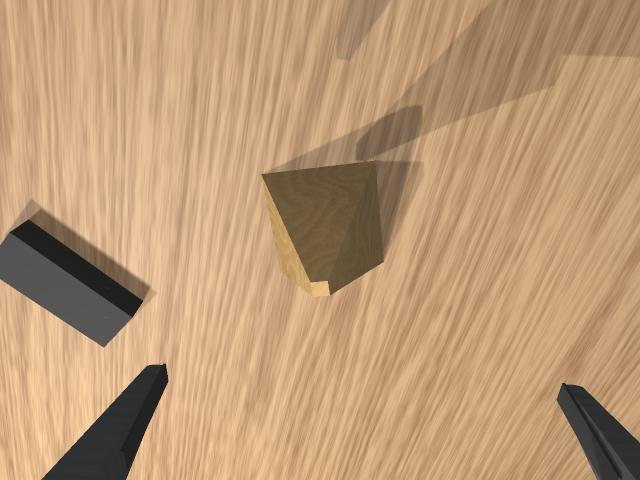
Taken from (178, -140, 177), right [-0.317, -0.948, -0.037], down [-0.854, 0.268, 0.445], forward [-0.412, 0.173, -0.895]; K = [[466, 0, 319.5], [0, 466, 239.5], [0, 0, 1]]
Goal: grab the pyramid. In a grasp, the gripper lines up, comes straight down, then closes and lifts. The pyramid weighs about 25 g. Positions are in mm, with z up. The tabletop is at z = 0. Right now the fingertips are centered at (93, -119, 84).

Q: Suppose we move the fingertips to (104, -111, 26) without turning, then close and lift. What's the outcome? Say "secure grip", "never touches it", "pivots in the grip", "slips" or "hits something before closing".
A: secure grip

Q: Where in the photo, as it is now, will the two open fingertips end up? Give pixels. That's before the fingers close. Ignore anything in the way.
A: (185, 244) and (465, 256)

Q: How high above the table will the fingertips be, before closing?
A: 26 mm

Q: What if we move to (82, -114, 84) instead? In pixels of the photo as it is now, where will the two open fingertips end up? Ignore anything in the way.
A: (169, 405) and (544, 424)
